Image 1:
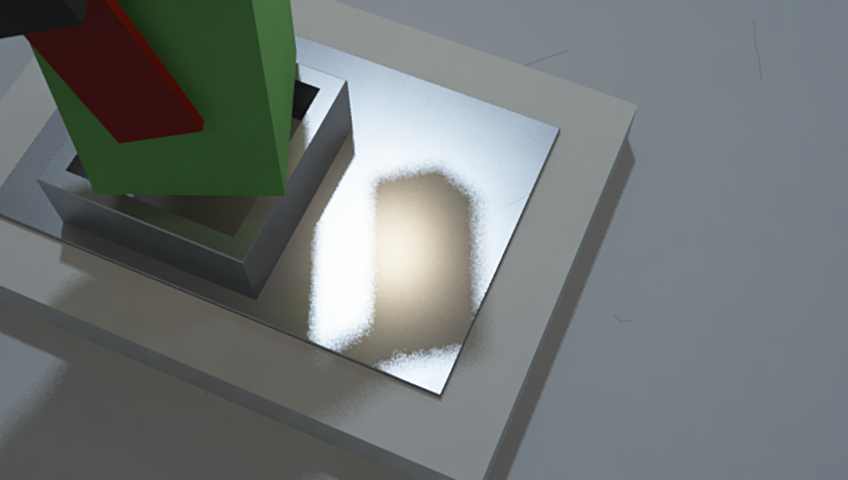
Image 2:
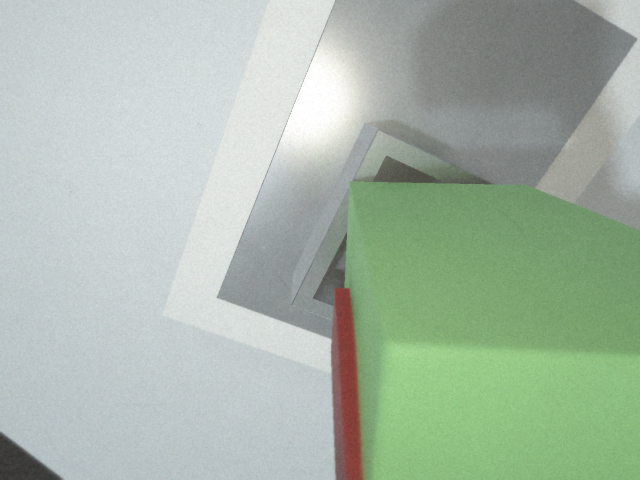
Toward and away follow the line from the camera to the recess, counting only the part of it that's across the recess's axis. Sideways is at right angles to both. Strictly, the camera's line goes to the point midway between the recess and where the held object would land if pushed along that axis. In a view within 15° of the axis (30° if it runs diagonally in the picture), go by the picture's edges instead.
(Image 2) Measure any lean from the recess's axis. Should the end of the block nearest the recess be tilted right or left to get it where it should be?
left
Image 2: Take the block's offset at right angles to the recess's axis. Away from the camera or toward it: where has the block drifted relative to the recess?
Toward it
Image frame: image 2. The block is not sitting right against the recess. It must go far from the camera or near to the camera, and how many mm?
Far from the camera, by 1.4 mm.
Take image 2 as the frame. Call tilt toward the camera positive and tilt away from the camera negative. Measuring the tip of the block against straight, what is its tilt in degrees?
-4°
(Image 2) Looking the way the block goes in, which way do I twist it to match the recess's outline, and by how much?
Clockwise, 23°
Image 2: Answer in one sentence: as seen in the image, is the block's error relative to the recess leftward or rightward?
Its error is rightward.
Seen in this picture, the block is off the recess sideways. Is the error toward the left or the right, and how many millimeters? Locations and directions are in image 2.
Toward the right, 1.9 mm
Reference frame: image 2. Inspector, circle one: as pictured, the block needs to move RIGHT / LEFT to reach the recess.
Left
